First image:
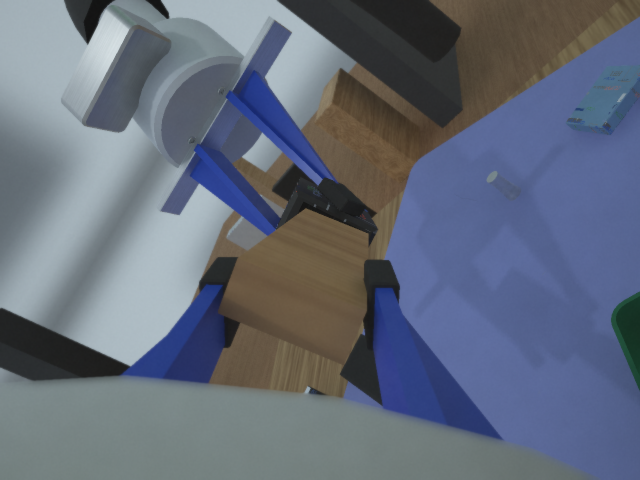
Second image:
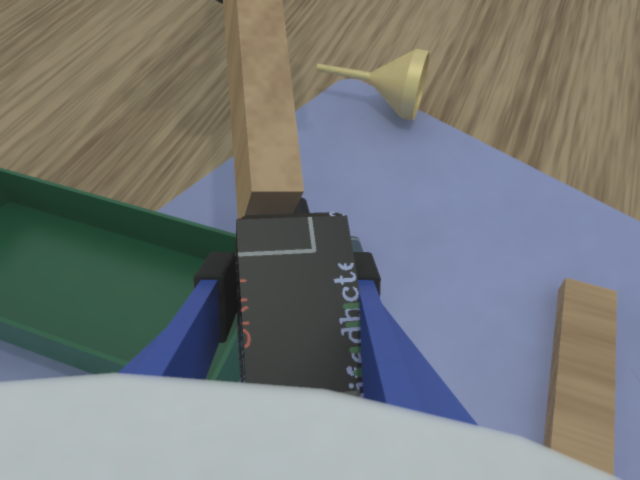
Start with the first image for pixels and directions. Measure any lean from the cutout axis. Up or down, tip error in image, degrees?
Down 3°

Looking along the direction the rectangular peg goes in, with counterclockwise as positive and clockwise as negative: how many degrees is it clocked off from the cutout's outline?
5°

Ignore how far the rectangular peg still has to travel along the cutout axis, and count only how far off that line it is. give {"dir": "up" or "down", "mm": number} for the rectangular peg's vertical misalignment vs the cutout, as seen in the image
{"dir": "up", "mm": 1.3}

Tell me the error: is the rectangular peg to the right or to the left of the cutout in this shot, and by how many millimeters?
To the right, 1.6 millimeters

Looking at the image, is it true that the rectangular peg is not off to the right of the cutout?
No

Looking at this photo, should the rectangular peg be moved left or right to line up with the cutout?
It should be moved left.

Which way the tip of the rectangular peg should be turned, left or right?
It should be turned to the left.

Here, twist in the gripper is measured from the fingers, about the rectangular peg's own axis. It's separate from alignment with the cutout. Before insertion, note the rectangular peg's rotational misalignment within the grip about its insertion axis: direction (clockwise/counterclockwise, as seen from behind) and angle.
Clockwise, 21°

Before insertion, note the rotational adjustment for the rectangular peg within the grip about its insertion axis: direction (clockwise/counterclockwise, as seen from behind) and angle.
Counterclockwise, 21°

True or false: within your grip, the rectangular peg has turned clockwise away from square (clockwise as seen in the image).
True
